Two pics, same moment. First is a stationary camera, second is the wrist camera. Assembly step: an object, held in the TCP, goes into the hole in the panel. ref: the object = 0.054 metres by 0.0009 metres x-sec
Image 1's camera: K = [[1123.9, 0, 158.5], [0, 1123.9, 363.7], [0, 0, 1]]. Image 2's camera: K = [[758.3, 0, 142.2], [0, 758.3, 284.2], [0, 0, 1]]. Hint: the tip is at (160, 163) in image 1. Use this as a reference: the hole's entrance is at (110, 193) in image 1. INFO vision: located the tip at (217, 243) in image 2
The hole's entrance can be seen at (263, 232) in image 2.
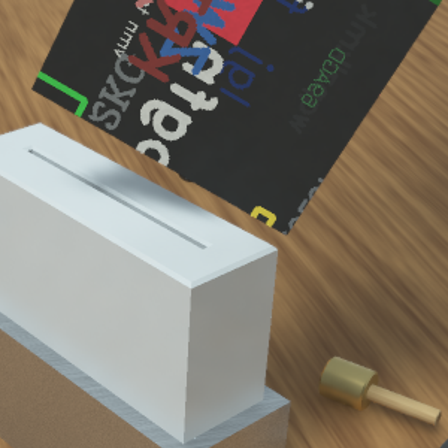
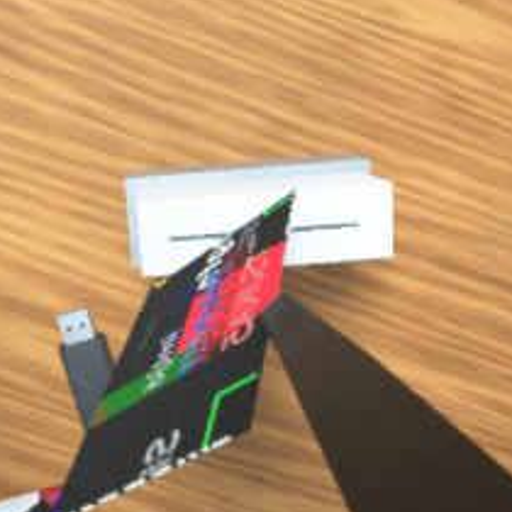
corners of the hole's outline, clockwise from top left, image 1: (28, 149), (34, 148), (205, 242), (199, 245)
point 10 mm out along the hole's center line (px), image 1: (110, 146)
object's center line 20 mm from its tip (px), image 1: (213, 69)
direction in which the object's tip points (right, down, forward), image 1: [-0.46, 0.73, 0.50]
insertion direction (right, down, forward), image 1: [-0.03, 0.82, 0.58]
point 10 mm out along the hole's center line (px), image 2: (269, 238)
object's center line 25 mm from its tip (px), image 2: (200, 295)
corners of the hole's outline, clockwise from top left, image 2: (172, 237), (355, 222), (355, 227), (172, 242)
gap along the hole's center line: 0.0117 m
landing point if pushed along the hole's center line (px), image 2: (213, 236)
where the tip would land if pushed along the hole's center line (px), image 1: (159, 219)
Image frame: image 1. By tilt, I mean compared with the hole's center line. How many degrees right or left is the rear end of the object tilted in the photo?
26° right.
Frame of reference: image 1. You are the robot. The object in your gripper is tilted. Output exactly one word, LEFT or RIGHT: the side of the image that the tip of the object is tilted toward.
LEFT
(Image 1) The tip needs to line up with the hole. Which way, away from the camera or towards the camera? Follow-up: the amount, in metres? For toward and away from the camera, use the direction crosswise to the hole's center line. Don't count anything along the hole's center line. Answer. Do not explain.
0.0109 m away
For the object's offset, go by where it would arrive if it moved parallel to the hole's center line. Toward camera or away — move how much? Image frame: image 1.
10.9 mm away from the camera.
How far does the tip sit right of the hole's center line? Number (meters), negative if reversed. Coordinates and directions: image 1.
0.0094
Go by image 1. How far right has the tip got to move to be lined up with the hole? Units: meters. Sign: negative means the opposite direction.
-0.0094
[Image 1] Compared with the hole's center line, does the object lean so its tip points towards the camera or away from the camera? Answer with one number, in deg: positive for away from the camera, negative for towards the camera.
-1
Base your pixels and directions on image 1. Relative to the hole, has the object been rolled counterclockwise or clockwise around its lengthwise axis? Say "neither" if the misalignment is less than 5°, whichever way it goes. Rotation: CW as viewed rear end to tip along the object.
counterclockwise
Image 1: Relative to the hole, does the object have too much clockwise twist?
No.
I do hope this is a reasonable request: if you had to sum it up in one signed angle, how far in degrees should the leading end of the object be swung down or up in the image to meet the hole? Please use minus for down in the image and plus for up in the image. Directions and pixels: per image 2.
-21°
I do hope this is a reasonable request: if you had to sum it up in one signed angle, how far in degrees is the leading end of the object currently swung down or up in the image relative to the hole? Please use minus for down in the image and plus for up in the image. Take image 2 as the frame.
+21°
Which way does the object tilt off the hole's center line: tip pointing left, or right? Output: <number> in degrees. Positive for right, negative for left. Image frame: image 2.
15
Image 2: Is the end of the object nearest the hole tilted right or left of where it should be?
right
